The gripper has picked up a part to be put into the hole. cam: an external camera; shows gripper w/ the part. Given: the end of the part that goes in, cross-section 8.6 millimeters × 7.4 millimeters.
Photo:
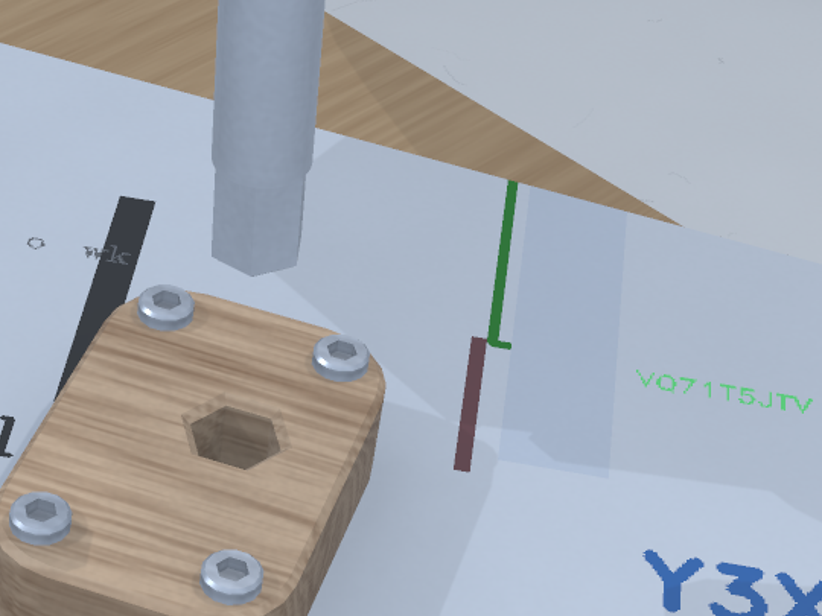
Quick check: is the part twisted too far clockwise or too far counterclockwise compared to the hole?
clockwise

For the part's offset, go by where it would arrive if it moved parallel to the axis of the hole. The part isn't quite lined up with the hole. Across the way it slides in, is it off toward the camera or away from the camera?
toward

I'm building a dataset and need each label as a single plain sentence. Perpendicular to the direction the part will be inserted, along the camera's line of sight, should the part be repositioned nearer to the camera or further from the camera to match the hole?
It should be repositioned further from the camera.

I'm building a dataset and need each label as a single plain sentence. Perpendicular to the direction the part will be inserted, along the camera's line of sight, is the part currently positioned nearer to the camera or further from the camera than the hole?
It is positioned nearer to the camera.

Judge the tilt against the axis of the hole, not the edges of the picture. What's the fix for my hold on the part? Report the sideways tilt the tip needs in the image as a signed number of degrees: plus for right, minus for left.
-3°

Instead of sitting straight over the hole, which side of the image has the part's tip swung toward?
Right
